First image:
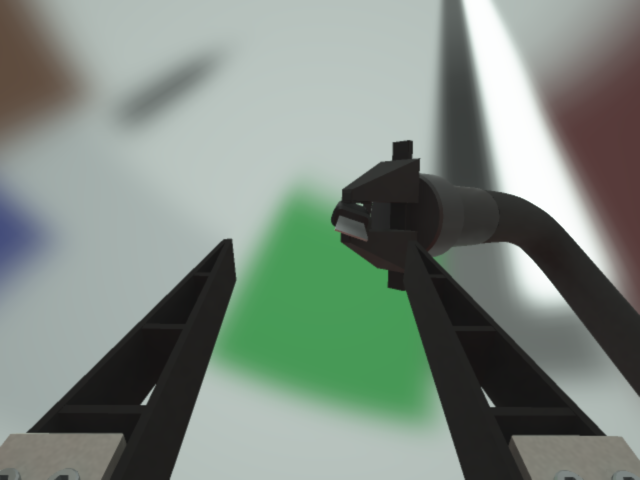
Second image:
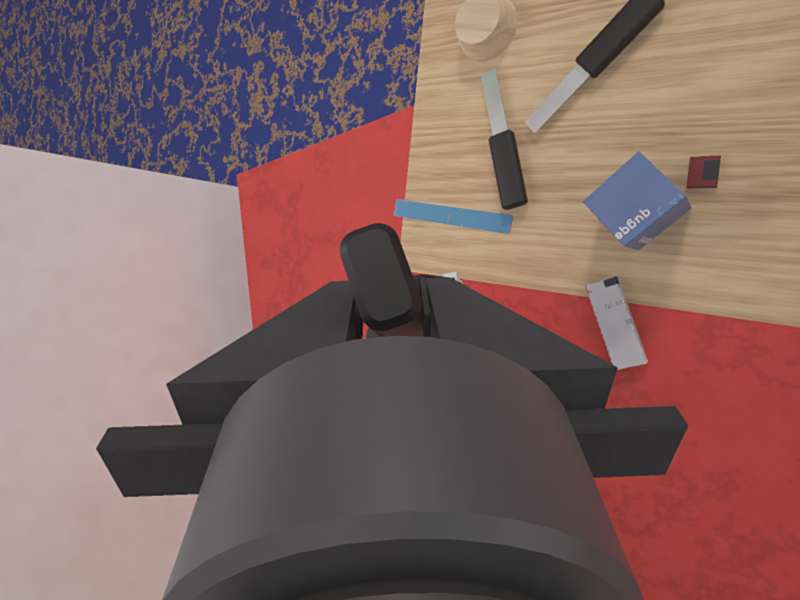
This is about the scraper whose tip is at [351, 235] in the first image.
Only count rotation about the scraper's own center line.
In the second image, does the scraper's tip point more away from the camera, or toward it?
Away

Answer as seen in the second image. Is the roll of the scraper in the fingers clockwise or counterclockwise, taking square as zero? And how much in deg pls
Counterclockwise, 17°
